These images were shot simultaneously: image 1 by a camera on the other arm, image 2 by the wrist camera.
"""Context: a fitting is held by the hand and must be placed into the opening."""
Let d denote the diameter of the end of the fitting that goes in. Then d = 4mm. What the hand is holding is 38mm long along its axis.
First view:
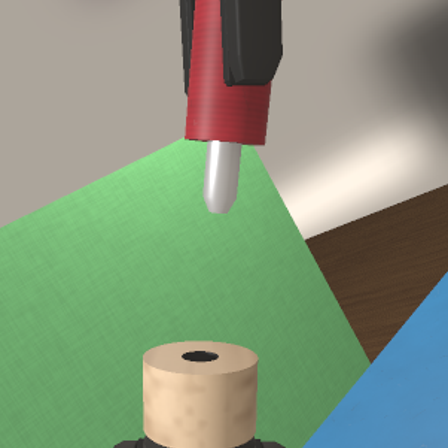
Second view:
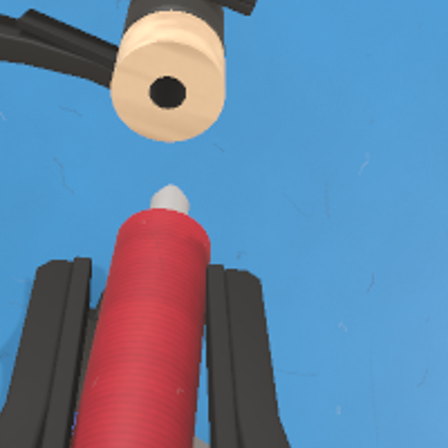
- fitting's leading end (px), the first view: (218, 212)
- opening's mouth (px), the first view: (200, 356)
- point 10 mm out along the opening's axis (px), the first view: (200, 274)
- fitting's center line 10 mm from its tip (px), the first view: (226, 125)
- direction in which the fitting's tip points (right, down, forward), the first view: [-0.08, 0.97, 0.23]
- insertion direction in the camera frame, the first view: [0.00, 0.98, 0.20]
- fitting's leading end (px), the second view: (171, 193)
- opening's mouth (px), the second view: (167, 92)
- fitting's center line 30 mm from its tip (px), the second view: (132, 440)
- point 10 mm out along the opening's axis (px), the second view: (163, 136)
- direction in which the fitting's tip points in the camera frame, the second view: [0.13, -0.47, 0.87]
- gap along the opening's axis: 17.1 mm
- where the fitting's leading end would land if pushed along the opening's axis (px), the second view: (178, 111)
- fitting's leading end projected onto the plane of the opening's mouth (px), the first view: (216, 351)
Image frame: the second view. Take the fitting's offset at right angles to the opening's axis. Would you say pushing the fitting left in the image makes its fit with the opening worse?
No
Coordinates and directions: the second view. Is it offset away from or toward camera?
Away
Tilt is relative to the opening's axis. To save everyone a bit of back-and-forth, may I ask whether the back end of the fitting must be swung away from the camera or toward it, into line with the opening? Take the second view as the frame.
Toward
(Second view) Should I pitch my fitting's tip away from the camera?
Yes.
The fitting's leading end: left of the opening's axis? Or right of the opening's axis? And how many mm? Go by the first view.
right, 2.0 mm
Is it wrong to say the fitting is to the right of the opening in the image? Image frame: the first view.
No
